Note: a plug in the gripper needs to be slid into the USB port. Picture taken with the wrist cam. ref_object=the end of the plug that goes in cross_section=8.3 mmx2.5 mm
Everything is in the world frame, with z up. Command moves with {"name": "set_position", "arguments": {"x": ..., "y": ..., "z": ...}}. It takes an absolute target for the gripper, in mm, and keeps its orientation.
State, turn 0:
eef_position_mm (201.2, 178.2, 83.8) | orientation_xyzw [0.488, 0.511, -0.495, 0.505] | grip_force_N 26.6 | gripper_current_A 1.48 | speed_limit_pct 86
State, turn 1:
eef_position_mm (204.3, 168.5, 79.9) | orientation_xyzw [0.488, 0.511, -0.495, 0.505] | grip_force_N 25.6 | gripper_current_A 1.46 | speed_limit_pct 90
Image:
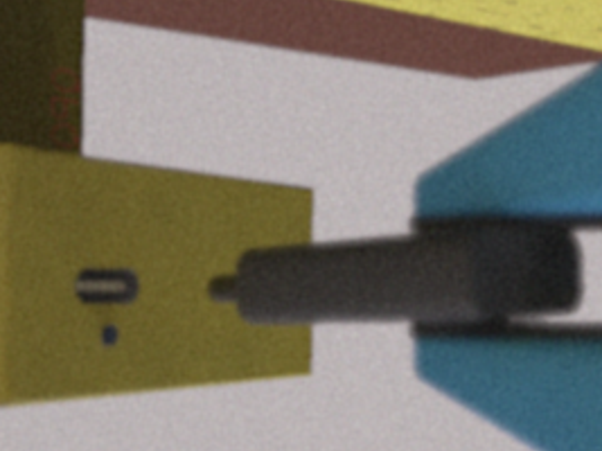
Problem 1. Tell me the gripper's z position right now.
79.9

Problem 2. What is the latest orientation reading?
[0.488, 0.511, -0.495, 0.505]

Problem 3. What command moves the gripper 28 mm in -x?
{"name": "set_position", "arguments": {"x": 176.3, "y": 168.5, "z": 79.9}}
